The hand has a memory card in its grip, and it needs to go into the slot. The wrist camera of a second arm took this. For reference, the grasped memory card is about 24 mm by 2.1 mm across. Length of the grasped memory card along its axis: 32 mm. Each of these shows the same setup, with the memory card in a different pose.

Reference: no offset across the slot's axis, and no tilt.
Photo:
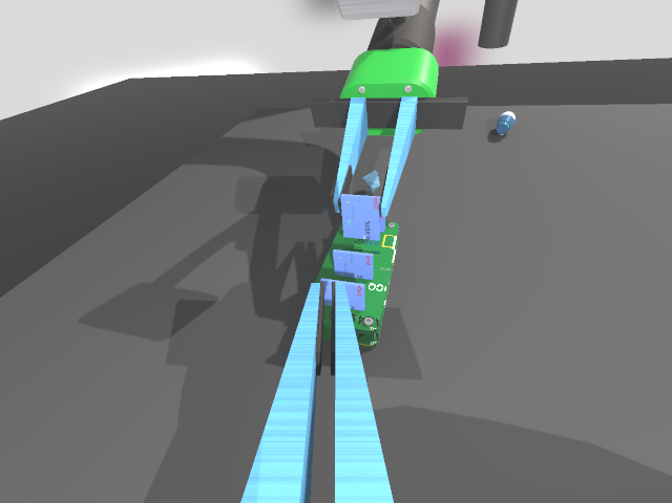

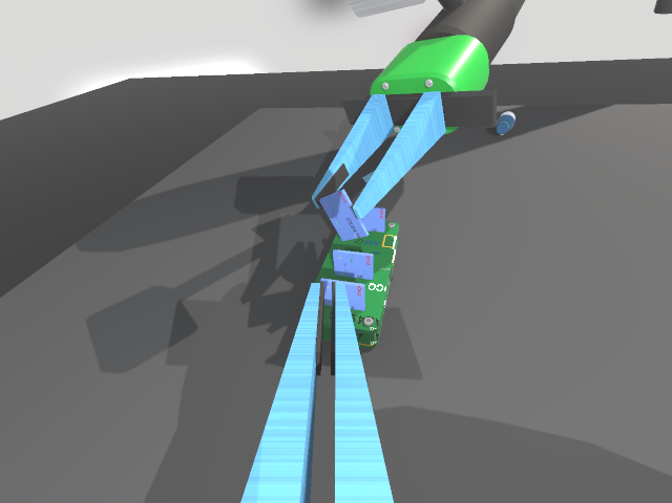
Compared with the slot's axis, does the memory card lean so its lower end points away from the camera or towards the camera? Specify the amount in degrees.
20° towards
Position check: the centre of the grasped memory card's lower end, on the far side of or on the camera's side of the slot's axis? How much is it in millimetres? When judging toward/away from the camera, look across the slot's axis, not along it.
5 mm to the camera's side
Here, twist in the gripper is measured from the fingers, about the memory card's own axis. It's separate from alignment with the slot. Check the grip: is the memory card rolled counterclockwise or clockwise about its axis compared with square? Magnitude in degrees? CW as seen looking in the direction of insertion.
0°
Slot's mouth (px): (361, 250)
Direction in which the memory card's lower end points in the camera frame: [0.49, 0.83, 0.27]
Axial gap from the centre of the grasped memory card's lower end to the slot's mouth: 15 mm

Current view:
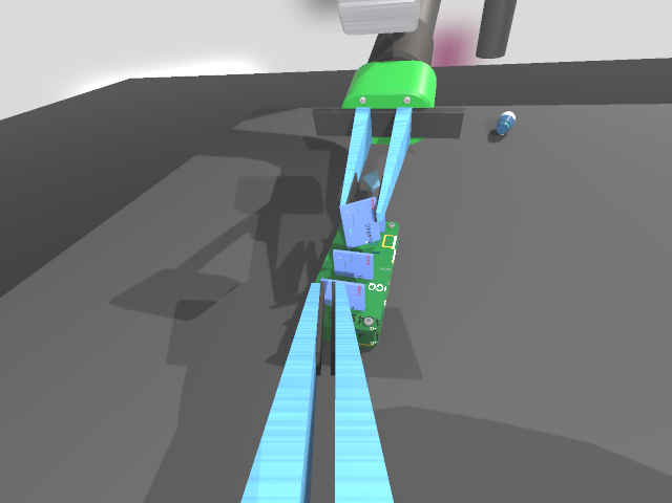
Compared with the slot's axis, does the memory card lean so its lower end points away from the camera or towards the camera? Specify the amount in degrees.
5° towards
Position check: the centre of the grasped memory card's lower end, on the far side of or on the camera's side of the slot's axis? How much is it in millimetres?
3 mm to the far side
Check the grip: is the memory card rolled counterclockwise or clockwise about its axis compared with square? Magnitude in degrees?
30° counterclockwise
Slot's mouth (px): (361, 250)
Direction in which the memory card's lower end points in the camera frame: [0.17, 0.81, 0.56]
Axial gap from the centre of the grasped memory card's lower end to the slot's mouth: 4 mm

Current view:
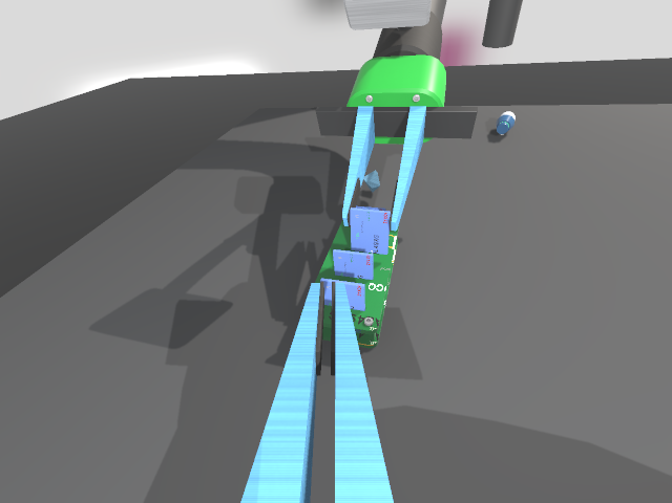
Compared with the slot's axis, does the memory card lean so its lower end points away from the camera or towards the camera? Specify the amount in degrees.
0°
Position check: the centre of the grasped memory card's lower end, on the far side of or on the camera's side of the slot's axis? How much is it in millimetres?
7 mm to the camera's side
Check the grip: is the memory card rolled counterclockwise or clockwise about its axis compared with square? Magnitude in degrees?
0°
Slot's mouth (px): (361, 250)
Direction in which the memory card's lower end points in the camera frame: [0.05, 0.77, 0.63]
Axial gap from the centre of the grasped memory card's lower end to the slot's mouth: 5 mm

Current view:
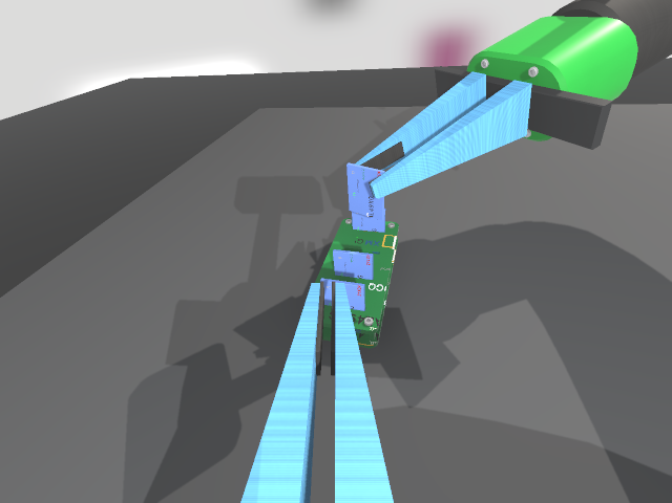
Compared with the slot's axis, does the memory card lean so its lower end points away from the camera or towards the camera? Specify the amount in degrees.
0°
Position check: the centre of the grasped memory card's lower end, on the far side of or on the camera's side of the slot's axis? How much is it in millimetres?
0 mm
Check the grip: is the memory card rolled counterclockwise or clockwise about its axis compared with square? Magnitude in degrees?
29° counterclockwise
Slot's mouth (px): (361, 250)
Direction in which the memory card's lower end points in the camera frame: [0.08, 0.77, 0.63]
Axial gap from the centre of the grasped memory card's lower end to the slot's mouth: 29 mm
